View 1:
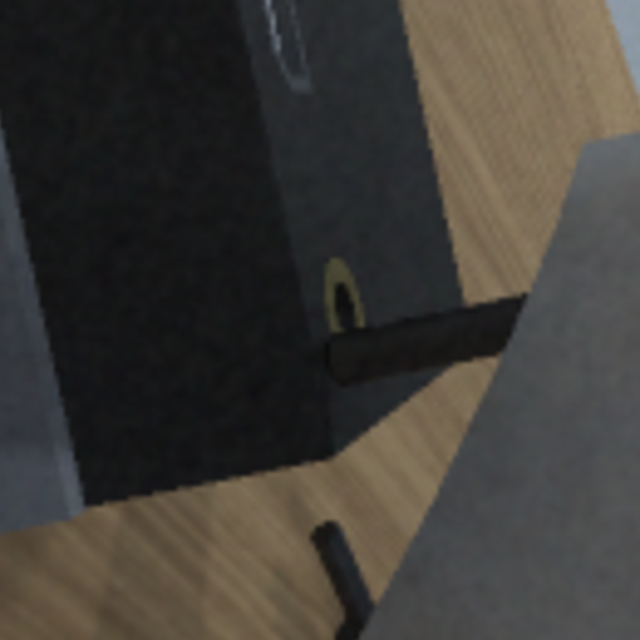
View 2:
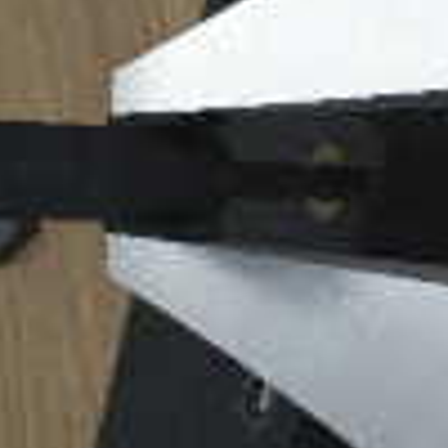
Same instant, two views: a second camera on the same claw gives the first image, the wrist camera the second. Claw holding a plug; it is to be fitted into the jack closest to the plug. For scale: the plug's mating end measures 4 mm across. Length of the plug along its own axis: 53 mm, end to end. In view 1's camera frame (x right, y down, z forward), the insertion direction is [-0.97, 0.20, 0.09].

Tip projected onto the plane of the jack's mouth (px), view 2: (358, 183)
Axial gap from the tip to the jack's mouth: 0.2 mm
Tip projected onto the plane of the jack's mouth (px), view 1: (329, 361)

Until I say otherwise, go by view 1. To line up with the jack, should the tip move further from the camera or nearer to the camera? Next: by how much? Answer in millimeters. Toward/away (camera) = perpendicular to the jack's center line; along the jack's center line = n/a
5.8 mm further

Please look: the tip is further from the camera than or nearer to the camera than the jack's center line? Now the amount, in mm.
5.8 mm nearer
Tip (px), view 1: (331, 361)
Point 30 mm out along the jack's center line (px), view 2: (81, 172)
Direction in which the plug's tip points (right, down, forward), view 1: [-0.97, 0.20, 0.09]
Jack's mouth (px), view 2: (325, 182)
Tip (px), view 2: (356, 183)
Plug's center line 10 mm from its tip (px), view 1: (462, 334)
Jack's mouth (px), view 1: (344, 311)
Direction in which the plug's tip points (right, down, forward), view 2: [0.91, 0.01, 0.42]
